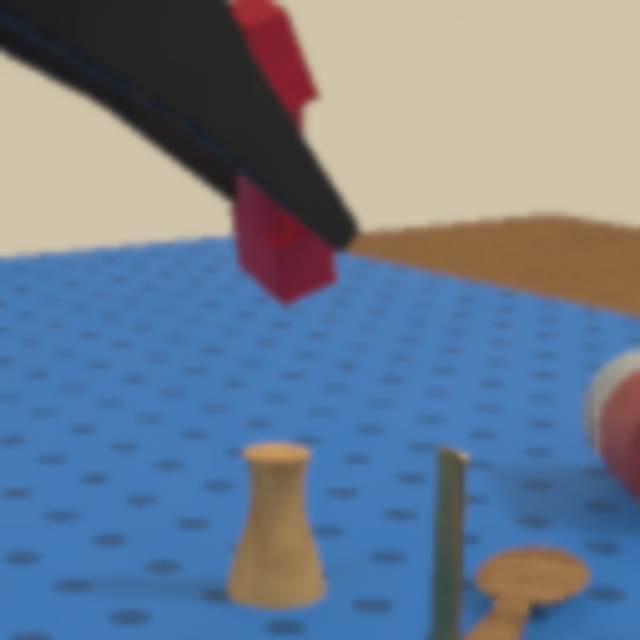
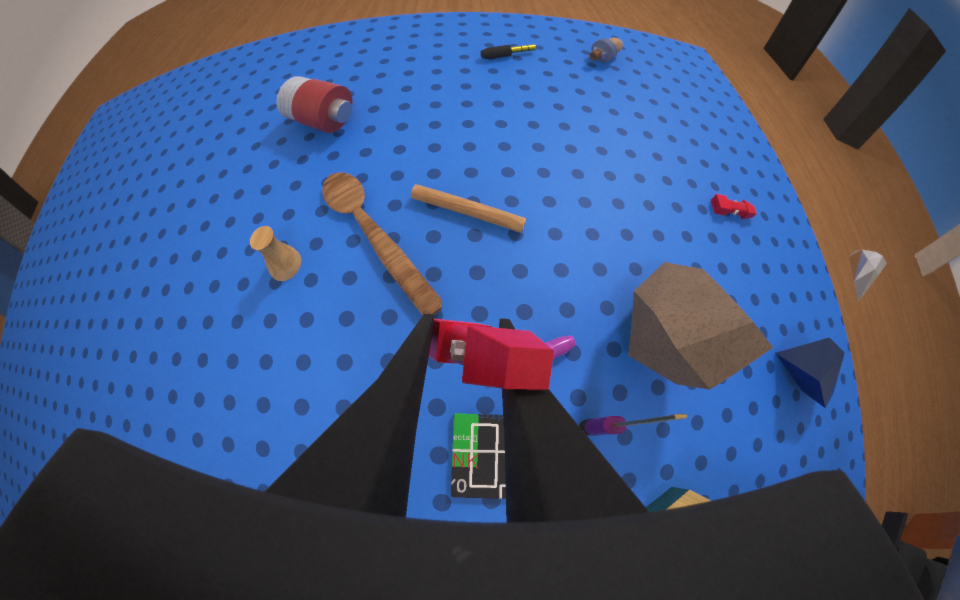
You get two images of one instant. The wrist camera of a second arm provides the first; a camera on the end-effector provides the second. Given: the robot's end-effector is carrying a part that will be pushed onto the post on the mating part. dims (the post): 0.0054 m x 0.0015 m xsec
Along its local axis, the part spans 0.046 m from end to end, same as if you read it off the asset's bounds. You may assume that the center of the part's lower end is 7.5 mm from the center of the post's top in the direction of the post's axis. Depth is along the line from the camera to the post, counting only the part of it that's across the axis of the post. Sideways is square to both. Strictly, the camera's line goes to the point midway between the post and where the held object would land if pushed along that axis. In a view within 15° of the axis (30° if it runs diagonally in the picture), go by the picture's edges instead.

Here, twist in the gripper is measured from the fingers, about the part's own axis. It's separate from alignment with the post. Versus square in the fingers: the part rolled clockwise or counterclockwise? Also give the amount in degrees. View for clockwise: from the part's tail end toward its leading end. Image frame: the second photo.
clockwise, 3.2 degrees

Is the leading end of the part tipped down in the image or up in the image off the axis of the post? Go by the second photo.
up

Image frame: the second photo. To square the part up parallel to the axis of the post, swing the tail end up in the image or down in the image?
up

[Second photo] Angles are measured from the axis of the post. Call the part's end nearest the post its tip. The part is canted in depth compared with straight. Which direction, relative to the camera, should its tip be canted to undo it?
Away from the camera

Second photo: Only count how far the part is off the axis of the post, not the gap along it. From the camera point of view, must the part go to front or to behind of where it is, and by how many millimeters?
To behind, 59 mm

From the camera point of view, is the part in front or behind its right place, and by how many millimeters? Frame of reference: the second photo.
In front, 59 mm

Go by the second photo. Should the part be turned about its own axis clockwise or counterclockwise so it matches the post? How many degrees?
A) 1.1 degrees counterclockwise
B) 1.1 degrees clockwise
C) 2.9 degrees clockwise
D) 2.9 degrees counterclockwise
C

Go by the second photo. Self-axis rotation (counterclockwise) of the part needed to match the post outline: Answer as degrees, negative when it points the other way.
-2.9
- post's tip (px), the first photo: (452, 450)
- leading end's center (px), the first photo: (287, 274)
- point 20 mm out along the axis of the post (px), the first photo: (459, 281)
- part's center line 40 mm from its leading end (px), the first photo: (256, 46)
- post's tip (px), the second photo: (681, 416)
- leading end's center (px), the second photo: (452, 338)
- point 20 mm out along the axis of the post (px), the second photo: (717, 410)
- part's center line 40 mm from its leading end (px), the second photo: (514, 363)
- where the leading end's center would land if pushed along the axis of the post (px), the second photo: (453, 345)
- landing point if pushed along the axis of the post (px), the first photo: (287, 321)
